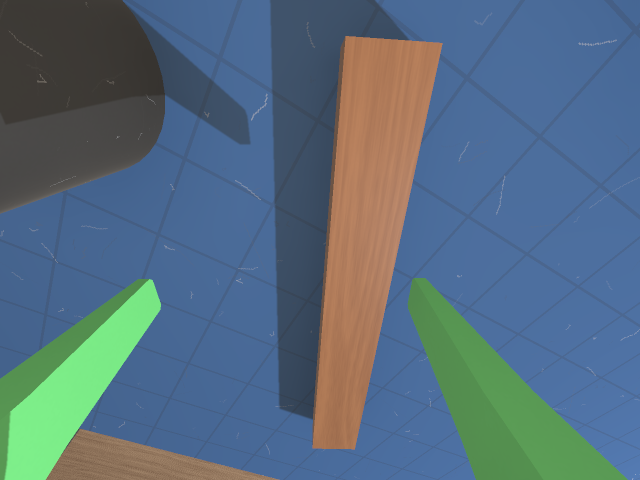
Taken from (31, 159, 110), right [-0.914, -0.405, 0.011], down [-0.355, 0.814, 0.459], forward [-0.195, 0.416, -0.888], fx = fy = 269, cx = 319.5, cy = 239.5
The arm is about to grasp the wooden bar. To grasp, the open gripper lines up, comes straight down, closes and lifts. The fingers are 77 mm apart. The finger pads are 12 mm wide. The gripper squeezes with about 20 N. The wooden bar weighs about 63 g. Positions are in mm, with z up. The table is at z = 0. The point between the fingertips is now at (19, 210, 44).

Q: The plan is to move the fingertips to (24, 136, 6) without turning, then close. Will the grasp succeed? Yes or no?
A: Yes

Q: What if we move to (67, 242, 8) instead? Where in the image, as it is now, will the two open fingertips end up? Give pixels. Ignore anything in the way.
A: (77, 260) and (254, 259)

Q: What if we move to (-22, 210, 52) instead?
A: (283, 350) and (530, 348)

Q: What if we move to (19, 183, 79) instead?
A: (63, 305) and (576, 303)
